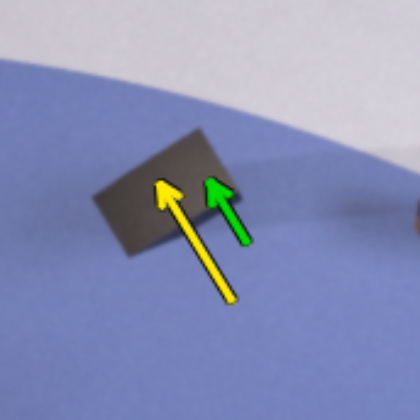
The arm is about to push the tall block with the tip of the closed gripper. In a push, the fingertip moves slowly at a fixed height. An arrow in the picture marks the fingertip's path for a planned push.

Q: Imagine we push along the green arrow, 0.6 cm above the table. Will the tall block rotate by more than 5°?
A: Yes
